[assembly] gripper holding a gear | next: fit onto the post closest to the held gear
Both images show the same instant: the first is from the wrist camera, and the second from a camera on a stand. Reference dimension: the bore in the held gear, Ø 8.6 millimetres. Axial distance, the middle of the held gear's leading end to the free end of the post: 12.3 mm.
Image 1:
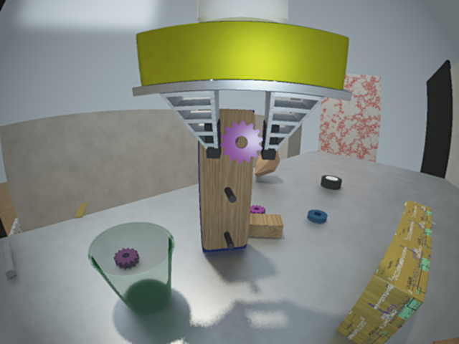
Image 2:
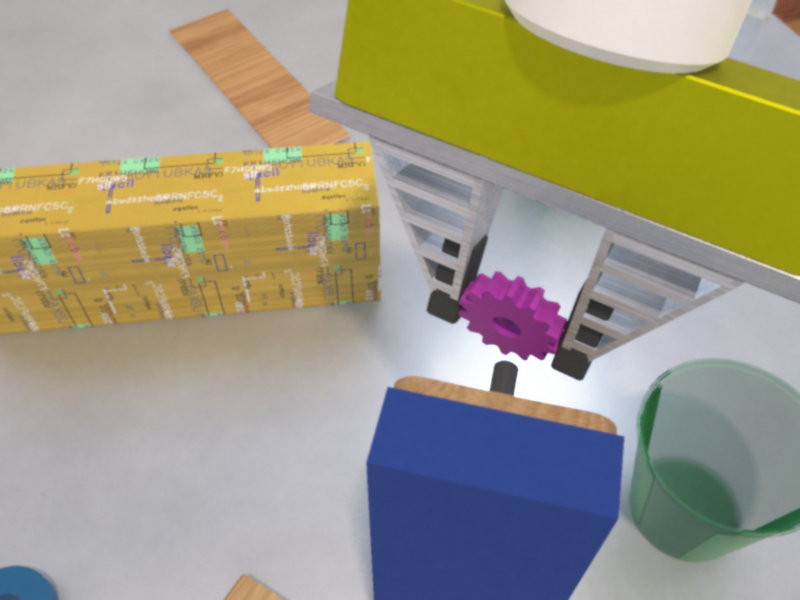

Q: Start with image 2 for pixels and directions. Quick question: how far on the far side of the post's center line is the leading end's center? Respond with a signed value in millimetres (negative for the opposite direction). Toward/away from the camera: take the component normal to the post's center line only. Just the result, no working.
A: 1
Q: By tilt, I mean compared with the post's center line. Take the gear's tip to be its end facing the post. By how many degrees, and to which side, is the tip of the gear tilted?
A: 15° to the left
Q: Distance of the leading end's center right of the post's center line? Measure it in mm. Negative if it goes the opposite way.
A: -2
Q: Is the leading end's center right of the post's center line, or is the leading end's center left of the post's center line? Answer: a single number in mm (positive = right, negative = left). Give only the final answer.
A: -2
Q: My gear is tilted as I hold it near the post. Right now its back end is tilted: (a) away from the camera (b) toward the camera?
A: b
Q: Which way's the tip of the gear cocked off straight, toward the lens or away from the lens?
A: Away
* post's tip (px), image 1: [234, 139]
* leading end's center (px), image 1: [241, 141]
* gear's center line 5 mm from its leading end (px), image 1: [241, 142]
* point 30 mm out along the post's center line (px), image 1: [246, 144]
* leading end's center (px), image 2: [506, 327]
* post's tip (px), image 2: [506, 365]
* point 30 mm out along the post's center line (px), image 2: [522, 276]
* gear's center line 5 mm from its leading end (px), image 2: [514, 313]
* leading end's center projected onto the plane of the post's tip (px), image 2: [499, 365]
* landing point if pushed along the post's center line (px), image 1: [237, 140]
